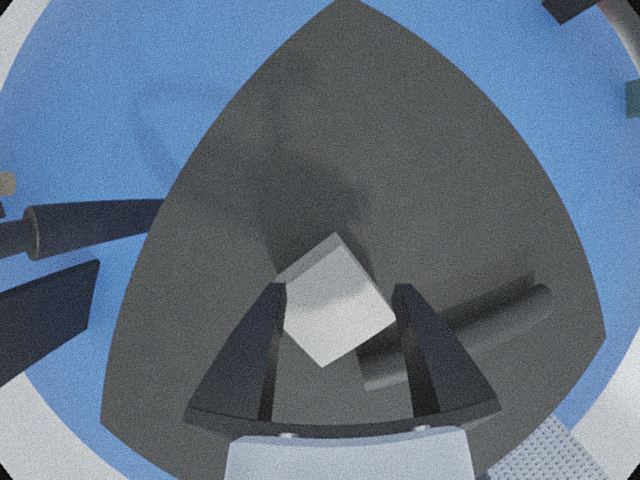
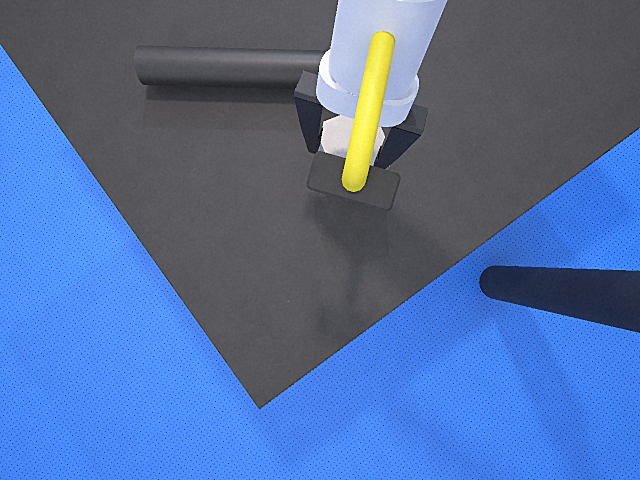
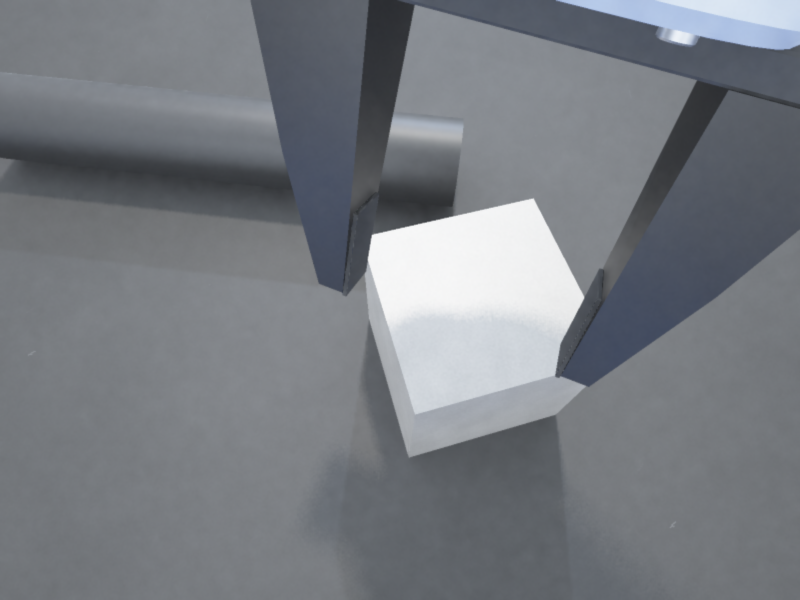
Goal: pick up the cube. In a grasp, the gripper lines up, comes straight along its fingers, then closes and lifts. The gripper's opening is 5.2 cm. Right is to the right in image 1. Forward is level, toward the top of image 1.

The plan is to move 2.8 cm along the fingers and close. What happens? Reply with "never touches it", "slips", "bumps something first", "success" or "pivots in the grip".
slips
